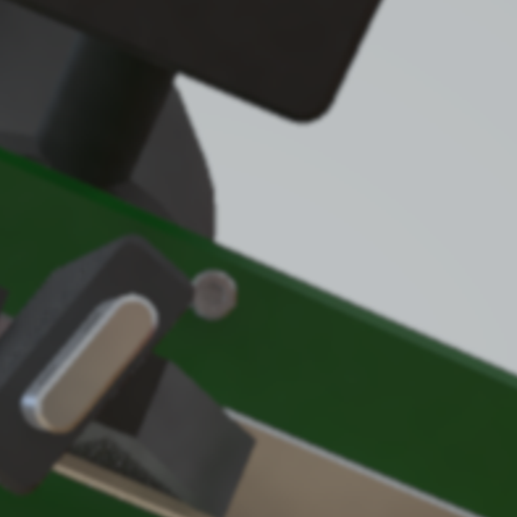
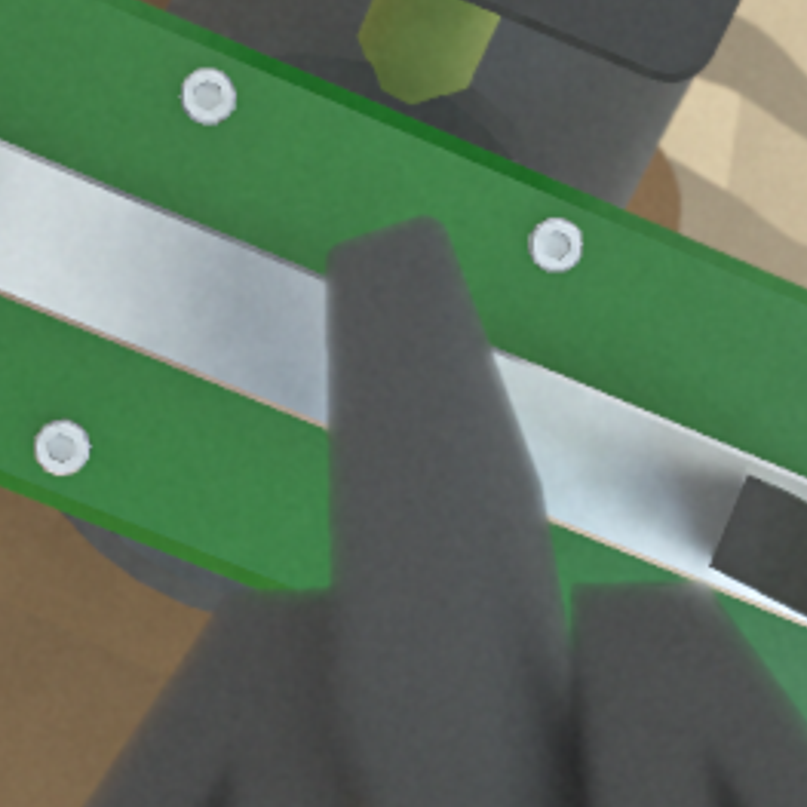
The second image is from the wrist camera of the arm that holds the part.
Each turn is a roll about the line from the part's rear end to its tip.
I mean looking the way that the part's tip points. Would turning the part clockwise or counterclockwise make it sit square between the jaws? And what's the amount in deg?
18 deg clockwise
